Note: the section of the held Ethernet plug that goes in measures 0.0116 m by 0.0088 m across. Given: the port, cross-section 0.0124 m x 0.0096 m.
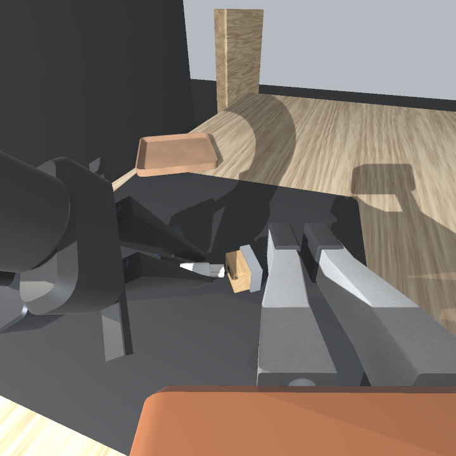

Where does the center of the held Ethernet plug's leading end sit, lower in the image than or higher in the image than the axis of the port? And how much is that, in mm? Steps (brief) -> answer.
Tip at (223, 270), port at (229, 270)
Gap along the axis ≈ 5.5 mm
Pushed straight in, it lands at (228, 269)
Its miss has a component of 1.2 px toward the top of the picture
Scale that way ≈ 0.99 px/mm
Offset = 1.2 / 0.99 = 1.2 mm
=> 1.2 mm higher

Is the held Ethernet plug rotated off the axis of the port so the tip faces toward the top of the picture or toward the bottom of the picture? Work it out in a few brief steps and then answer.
Tip at (223, 270)
30 mm back along its center line: (194, 271)
If it were straight, that would be at (194, 277)
The difference has a component of 6.6 px toward the top of the picture
At about 1.01 px/mm, that's 6.6 / 1.01 = 6.5 mm
Its tail end leans asin(6.5 / 30) = 13° that way, so its tip points toward the bottom of the picture
=> down
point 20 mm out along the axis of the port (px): (210, 275)
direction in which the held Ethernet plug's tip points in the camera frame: [0.98, 0.02, 0.19]
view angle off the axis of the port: 80 deg
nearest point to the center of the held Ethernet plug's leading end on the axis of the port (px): (223, 272)
